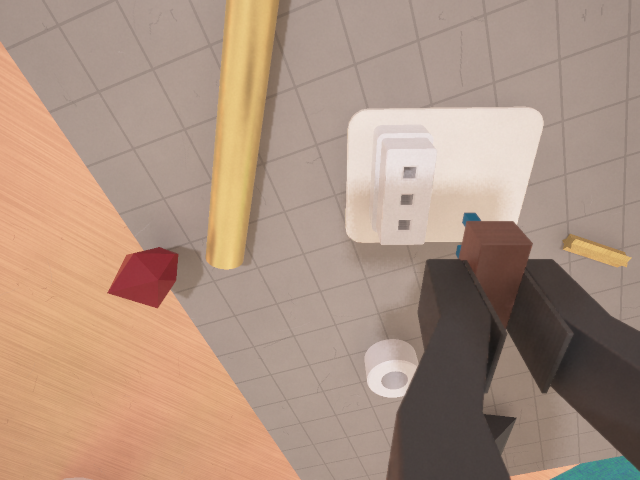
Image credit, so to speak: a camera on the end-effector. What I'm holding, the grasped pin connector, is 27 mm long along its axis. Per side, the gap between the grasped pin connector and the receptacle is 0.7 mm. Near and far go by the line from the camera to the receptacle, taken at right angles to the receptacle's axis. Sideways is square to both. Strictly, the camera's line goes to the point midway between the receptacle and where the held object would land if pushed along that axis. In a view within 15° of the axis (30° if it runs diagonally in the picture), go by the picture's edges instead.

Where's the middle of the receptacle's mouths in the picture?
(407, 200)
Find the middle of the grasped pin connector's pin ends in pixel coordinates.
(461, 249)
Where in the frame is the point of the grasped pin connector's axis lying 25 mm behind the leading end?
(489, 297)
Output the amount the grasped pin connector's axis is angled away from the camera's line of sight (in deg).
37°
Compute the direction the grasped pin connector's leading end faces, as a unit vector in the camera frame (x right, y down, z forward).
[0.00, -0.51, 0.86]
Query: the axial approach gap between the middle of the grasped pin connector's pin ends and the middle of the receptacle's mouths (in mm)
39.9 mm
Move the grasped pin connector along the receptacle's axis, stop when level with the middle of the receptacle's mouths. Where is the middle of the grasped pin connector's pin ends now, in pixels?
(432, 199)
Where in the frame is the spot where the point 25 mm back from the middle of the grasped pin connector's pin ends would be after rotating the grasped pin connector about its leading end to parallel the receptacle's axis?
(489, 297)
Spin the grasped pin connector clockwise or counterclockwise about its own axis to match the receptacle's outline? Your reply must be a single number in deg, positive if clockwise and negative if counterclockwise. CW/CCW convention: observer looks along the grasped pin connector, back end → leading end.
-1
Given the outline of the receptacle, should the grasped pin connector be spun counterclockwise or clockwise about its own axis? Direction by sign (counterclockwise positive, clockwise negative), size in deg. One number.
+1
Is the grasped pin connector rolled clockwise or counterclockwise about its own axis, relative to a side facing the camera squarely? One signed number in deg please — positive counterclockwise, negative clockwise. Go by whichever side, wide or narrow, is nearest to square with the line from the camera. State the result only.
-34
